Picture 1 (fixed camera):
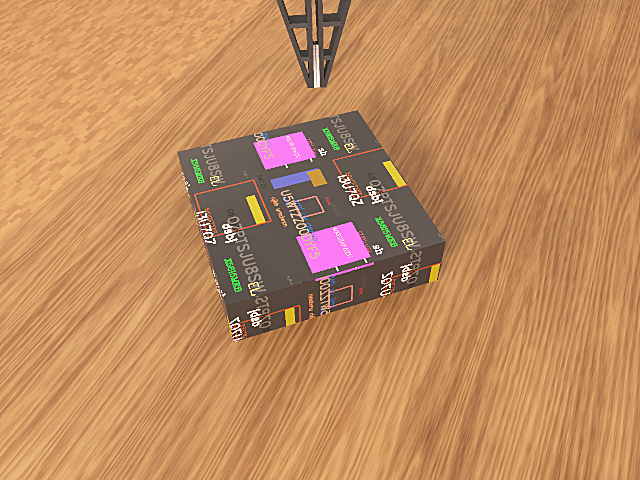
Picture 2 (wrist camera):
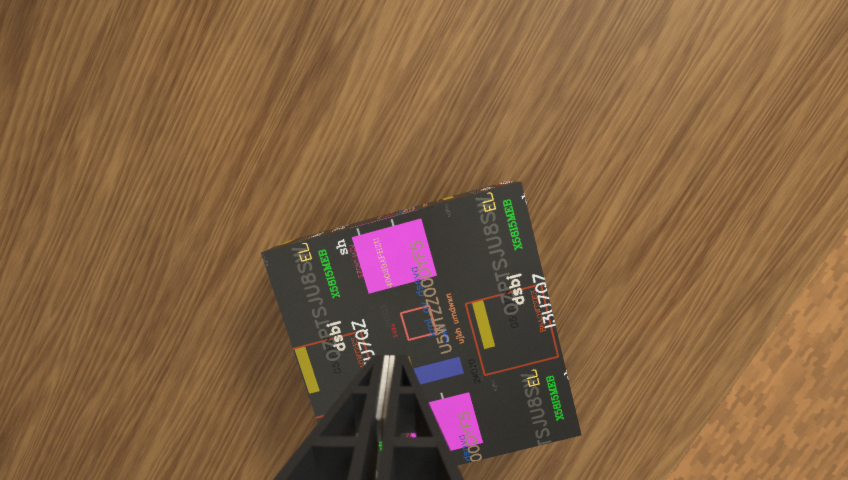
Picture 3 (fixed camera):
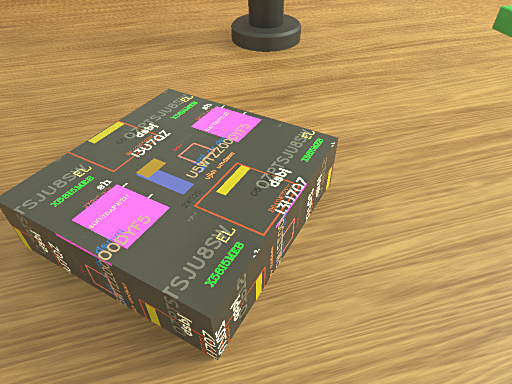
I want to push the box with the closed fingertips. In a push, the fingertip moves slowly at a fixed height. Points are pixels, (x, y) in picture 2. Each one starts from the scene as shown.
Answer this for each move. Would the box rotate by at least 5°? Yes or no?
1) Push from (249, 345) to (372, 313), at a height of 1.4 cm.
Yes
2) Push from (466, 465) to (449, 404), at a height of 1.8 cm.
No
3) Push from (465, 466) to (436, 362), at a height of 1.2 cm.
No
